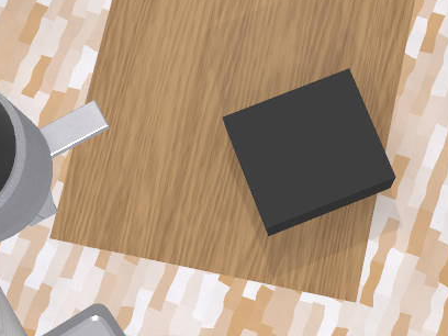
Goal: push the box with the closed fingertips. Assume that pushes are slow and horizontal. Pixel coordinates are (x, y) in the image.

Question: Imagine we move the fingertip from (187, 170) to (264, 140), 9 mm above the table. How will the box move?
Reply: It slides, and turns clockwise by about 15° (seen from above).
